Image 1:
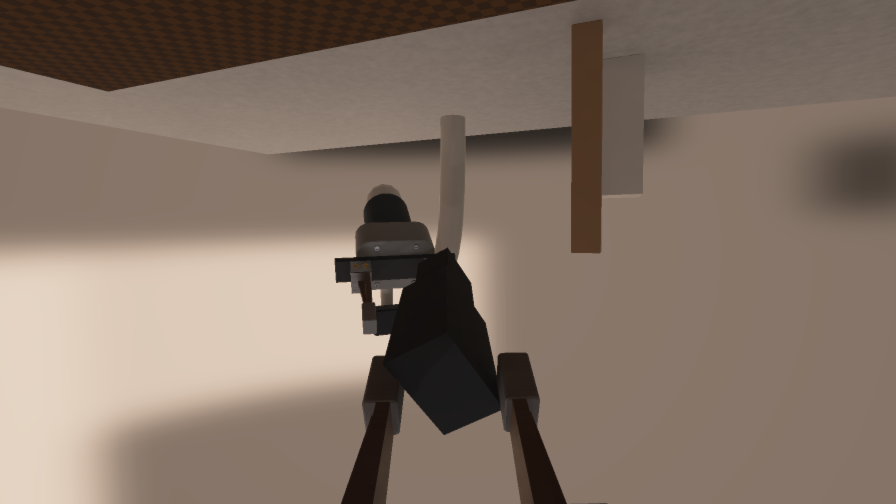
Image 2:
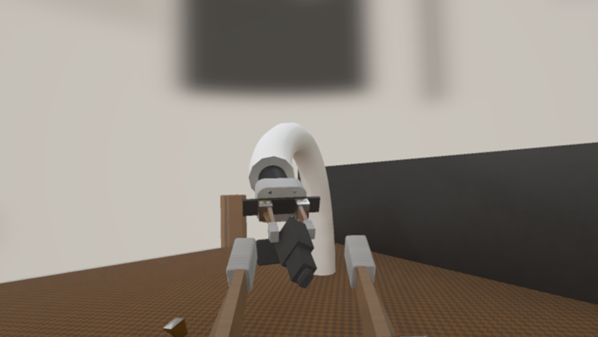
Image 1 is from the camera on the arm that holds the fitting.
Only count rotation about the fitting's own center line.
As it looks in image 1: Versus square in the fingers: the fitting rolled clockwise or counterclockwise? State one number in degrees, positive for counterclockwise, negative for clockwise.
30
